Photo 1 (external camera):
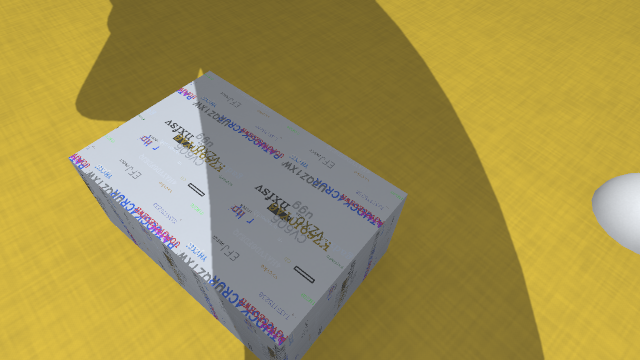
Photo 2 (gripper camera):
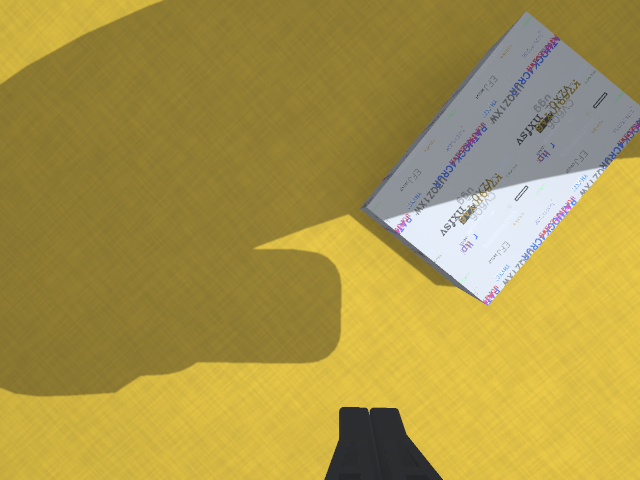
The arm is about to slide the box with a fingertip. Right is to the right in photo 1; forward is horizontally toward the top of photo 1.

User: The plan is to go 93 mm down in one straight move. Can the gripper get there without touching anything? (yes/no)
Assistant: yes
